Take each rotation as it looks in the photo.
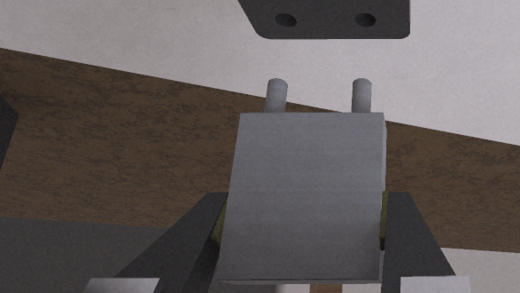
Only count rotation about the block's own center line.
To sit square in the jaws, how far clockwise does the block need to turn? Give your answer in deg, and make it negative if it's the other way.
0
